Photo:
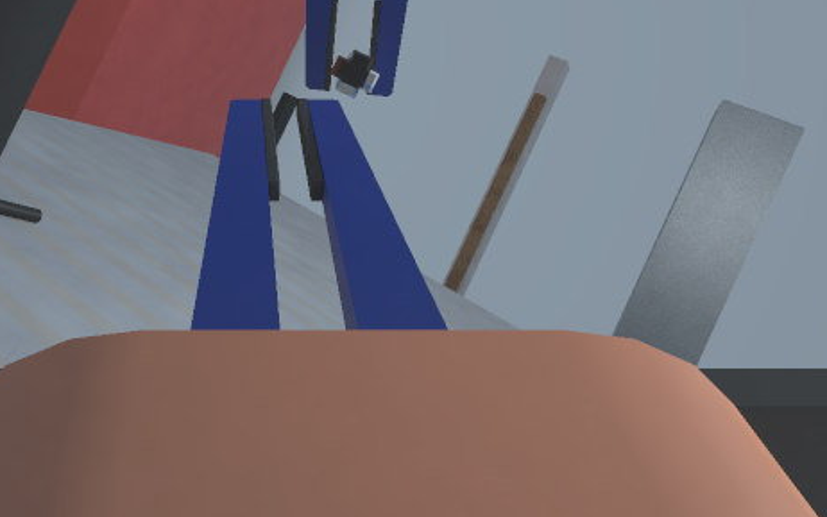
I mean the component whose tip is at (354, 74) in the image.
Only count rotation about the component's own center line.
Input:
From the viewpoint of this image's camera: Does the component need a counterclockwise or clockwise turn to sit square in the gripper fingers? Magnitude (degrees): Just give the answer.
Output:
20° counterclockwise
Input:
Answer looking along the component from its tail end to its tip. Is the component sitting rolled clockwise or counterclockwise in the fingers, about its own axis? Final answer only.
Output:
counterclockwise
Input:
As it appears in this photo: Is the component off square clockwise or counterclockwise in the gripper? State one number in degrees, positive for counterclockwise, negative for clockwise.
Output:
-20
